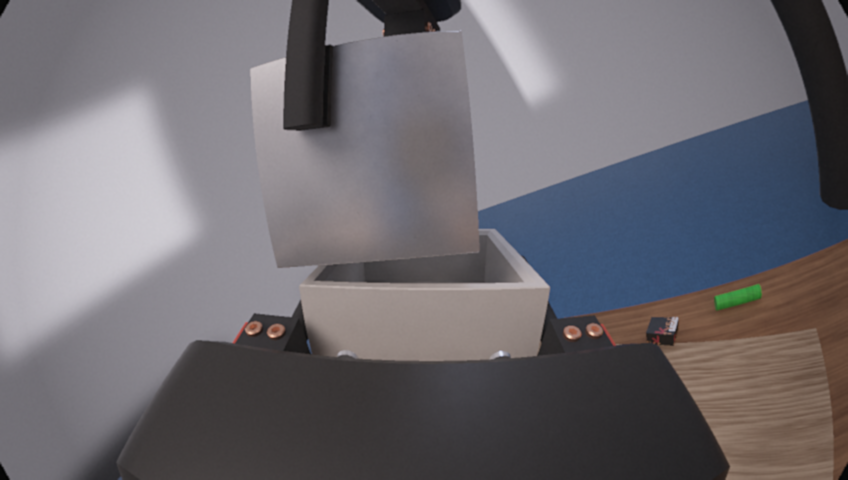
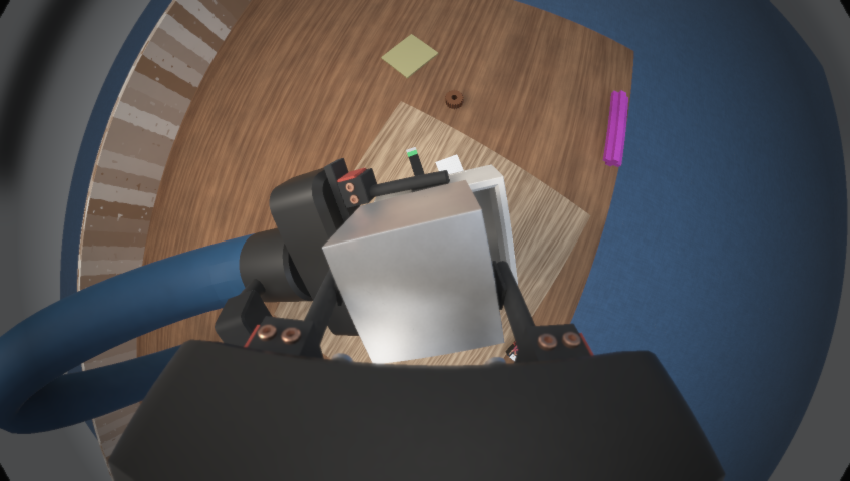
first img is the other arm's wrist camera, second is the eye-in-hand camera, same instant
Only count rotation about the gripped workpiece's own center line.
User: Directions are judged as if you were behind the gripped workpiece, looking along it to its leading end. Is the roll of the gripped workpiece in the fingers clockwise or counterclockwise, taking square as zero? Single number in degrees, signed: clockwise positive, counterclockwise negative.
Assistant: -16.0
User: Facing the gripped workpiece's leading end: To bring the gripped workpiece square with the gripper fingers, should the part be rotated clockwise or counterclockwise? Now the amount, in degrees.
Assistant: Counterclockwise, 16.0°
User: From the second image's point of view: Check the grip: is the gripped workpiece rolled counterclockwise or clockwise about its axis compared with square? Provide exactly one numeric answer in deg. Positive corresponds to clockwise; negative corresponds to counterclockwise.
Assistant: -16.0
